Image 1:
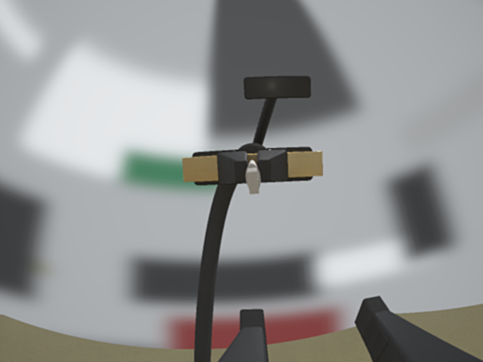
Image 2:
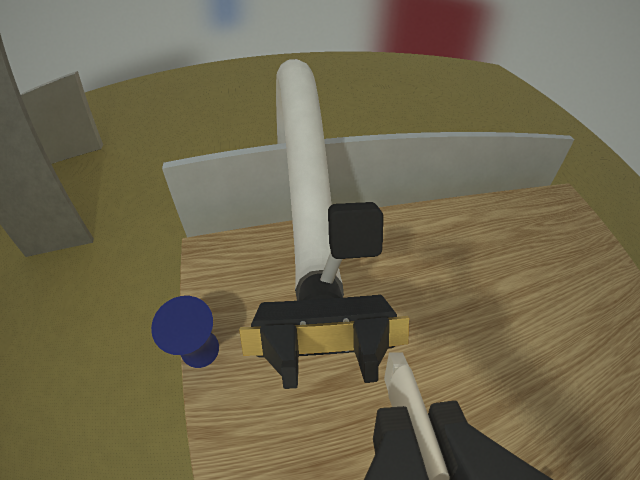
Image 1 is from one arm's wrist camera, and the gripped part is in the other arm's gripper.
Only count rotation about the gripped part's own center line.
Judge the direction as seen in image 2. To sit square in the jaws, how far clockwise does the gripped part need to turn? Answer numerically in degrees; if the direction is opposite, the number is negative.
-3.6
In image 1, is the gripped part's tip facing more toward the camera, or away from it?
toward
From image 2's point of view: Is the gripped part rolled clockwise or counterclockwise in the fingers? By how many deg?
3.6 deg clockwise
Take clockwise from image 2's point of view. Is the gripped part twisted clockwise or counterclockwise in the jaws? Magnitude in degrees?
3.6 deg clockwise
